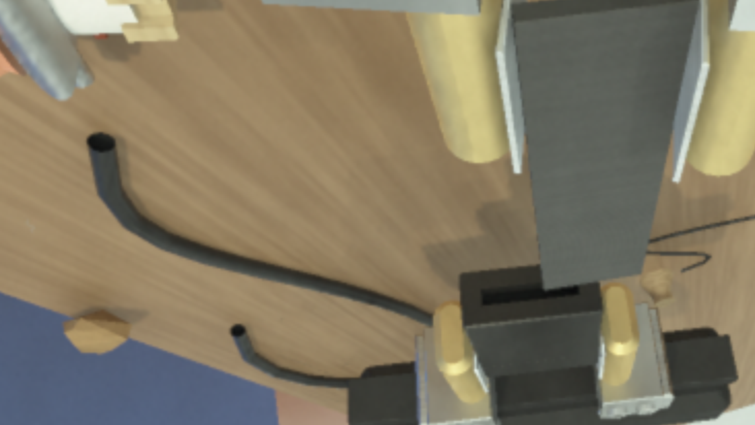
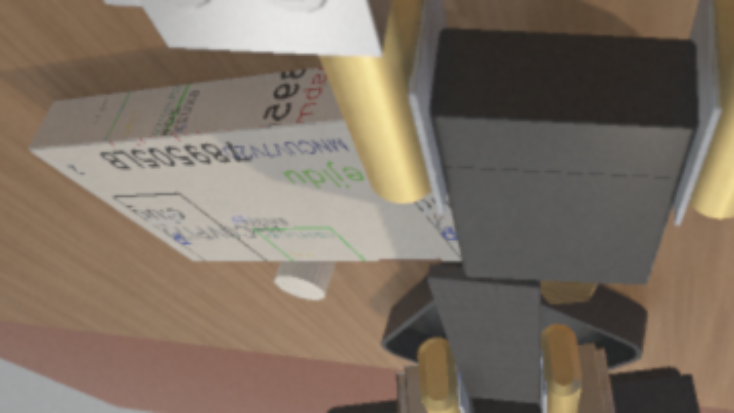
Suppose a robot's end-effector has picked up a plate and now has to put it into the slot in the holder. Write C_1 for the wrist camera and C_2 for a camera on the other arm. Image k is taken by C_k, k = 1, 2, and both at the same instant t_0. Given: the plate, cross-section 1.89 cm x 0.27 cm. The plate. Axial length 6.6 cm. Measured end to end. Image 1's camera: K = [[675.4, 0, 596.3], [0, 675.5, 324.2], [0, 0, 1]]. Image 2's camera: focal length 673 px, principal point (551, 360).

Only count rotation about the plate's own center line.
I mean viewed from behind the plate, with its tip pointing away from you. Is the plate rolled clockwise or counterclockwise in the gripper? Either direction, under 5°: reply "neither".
Counterclockwise
